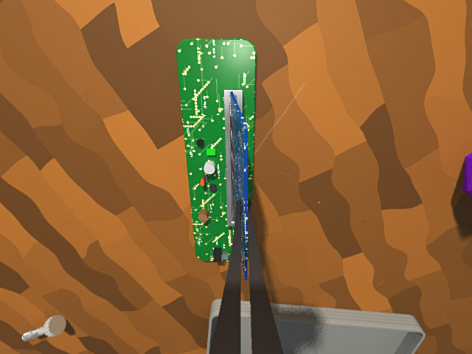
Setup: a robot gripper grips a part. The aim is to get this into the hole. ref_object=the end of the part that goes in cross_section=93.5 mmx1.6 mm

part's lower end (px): [233, 161]
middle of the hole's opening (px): [233, 166]
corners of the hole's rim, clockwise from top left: [230, 96], [236, 96], [236, 222], [231, 222]
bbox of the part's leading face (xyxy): [229, 94, 235, 212]
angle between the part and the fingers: 9°
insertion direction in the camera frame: [0.02, -0.45, 0.89]
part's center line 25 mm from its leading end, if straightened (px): [231, 177]
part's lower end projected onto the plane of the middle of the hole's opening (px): [233, 158]

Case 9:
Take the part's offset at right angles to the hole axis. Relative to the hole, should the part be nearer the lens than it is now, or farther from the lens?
Farther

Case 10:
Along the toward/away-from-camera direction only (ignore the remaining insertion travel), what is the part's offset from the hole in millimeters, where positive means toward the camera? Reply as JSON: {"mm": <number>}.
{"mm": 6.1}

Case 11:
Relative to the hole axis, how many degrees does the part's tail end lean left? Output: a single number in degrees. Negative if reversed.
-8

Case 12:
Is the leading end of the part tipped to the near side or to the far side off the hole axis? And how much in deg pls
5° to the near side

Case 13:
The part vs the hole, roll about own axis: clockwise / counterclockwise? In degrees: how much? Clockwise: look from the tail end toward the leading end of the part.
1° counterclockwise

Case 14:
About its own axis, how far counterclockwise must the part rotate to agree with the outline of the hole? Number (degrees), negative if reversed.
-1
